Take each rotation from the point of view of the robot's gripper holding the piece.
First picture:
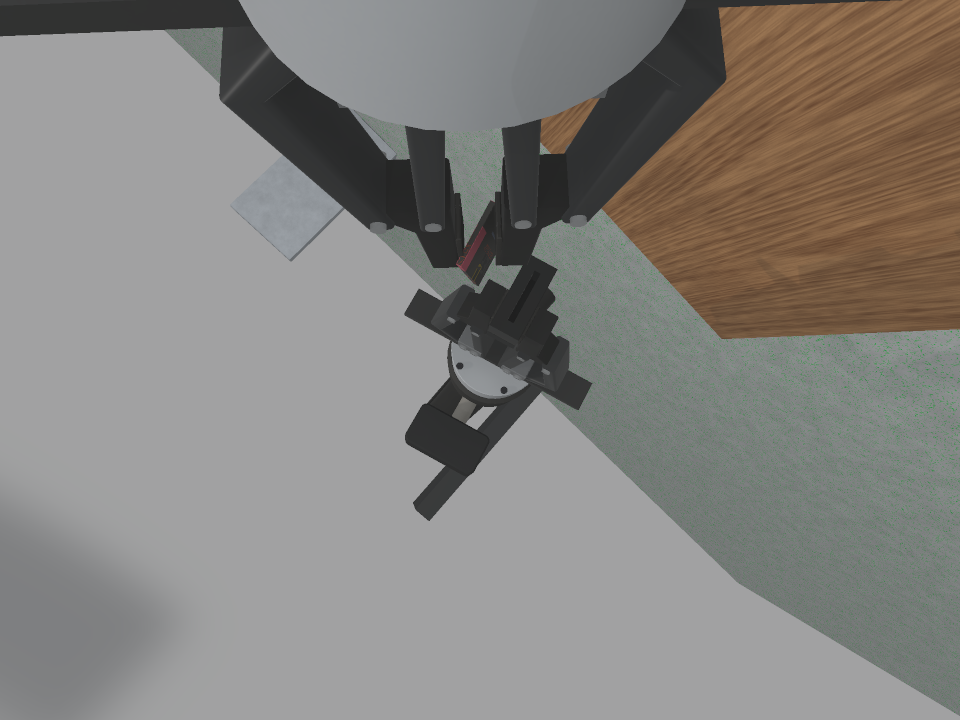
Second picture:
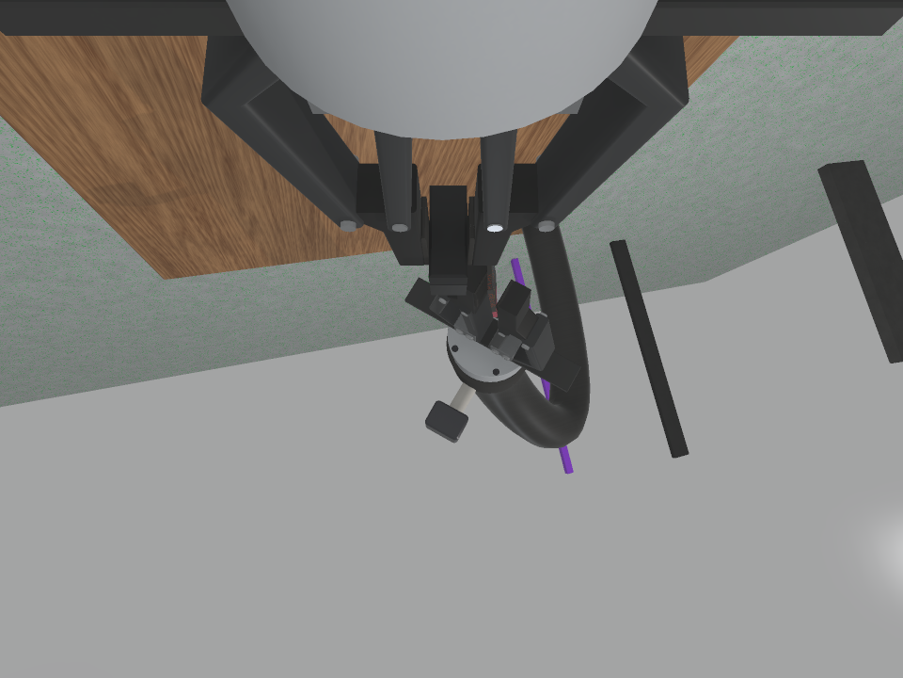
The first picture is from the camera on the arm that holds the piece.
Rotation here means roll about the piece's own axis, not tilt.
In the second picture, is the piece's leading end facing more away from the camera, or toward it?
Toward

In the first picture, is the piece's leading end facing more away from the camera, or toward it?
Away

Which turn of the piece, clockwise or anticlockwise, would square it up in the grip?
Anticlockwise

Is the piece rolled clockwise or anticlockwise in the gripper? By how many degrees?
30.8° clockwise
